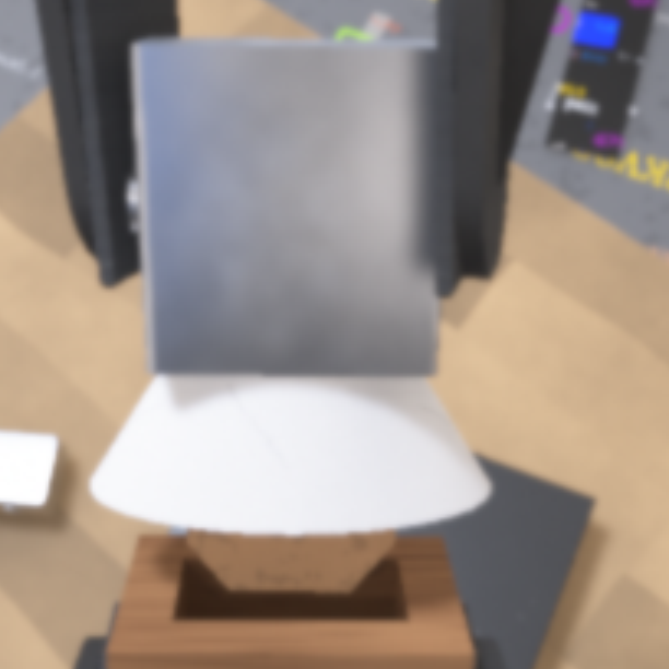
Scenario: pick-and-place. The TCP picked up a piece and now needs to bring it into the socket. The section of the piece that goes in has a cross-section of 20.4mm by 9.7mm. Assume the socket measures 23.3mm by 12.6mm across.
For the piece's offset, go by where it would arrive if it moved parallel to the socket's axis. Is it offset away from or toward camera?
Away
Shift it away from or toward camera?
Toward
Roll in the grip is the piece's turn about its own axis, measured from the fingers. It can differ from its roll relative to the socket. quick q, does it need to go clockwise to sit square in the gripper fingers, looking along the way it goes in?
yes
